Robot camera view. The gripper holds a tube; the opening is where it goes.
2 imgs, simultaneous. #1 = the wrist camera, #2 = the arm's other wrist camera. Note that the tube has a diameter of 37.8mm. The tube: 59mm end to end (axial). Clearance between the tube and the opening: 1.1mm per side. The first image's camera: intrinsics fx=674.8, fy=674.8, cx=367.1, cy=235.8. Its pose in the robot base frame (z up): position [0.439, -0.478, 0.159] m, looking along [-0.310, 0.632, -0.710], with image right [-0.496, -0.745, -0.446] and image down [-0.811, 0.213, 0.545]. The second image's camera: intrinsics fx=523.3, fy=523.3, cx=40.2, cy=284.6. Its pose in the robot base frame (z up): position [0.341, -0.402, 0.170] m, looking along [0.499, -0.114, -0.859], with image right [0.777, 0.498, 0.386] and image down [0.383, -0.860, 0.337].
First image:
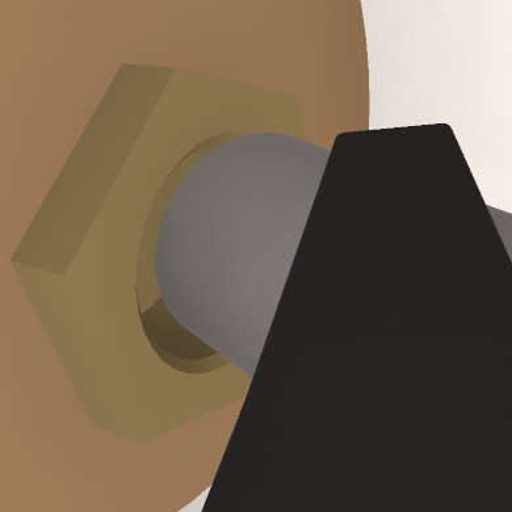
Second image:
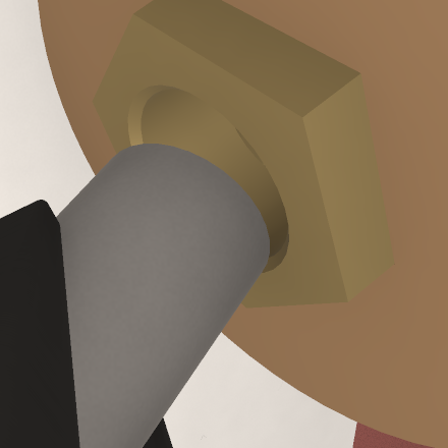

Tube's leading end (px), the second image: (178,221)
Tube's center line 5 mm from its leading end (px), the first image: (272,249)
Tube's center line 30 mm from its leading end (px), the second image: (93,326)
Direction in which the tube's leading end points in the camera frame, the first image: [-0.70, -0.32, 0.64]
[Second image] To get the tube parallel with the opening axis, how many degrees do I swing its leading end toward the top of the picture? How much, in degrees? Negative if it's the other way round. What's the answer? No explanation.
-11
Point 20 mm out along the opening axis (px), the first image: (322,276)
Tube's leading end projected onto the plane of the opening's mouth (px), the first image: (223,232)
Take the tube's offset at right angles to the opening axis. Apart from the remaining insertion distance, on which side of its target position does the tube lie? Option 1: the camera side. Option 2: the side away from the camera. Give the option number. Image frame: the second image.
2
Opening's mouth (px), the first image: (227,254)
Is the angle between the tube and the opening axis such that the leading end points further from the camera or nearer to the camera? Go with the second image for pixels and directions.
Further
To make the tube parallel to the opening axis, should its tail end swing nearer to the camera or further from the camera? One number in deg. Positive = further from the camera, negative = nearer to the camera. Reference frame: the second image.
15
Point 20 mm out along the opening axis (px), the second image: (122,243)
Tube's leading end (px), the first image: (255,239)
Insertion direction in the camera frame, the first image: [-0.89, -0.18, 0.42]
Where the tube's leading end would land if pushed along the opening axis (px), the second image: (204,202)
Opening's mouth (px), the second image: (199,185)
